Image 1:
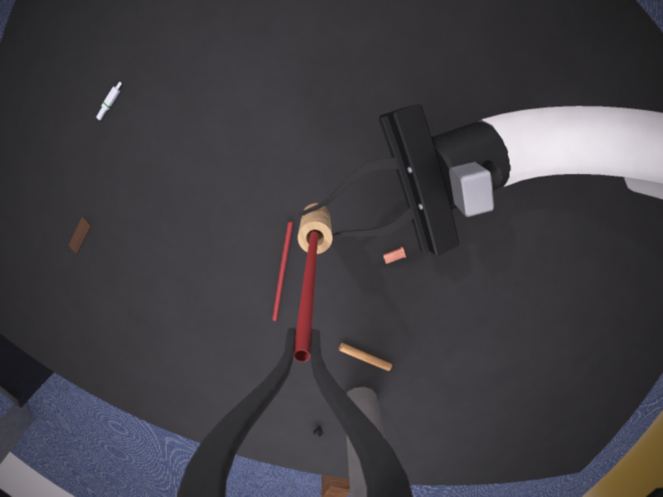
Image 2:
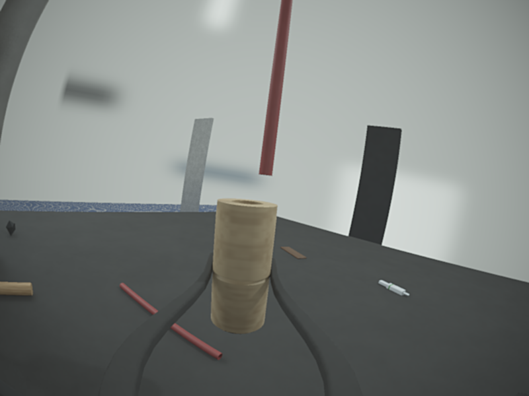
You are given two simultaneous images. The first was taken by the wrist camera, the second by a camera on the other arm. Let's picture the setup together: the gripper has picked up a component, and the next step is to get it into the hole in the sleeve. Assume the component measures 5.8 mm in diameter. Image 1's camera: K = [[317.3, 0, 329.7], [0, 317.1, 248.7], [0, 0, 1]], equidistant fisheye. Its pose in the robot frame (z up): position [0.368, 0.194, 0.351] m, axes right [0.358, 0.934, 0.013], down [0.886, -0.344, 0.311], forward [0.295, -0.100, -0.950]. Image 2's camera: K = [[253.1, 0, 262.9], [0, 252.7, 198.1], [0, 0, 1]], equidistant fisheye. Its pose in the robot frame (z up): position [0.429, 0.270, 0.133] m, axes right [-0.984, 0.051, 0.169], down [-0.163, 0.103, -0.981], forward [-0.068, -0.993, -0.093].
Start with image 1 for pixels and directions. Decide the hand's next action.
Shift the component 6.7 mm further from the camera. Then push it straight in.
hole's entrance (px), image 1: (315, 238)
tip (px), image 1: (314, 235)
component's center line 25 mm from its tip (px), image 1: (312, 247)
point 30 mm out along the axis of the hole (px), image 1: (314, 253)
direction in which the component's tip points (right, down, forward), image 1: [-0.01, -0.36, 0.93]
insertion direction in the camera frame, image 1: [-0.03, -0.38, 0.93]
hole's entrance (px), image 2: (247, 202)
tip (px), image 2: (265, 175)
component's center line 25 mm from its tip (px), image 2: (272, 117)
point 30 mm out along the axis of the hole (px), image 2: (254, 133)
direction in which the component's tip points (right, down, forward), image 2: [-0.12, 0.99, 0.08]
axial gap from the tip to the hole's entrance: 12.3 mm
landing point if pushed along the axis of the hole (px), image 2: (262, 204)
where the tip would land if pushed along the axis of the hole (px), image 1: (314, 229)
